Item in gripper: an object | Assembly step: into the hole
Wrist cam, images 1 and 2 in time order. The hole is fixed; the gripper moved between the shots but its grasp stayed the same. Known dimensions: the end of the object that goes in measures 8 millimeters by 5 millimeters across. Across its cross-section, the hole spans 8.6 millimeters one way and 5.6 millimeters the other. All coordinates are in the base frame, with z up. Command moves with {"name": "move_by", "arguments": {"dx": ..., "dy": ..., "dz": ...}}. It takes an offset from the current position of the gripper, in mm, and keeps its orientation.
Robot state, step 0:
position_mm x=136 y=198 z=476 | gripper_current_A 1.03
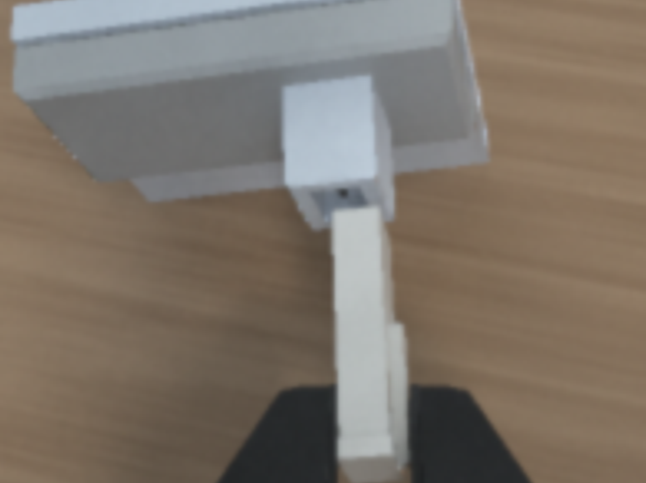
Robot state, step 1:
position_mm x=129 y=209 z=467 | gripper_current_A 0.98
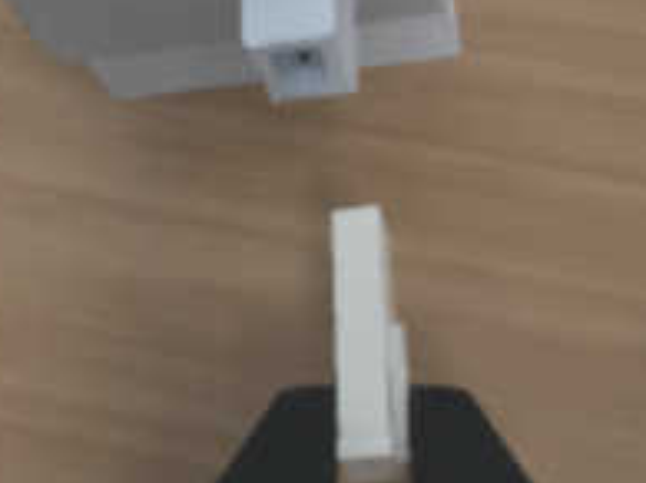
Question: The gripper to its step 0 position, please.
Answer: {"name": "move_by", "arguments": {"dx": 7, "dy": -11, "dz": 9}}
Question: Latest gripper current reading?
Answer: 0.98 A
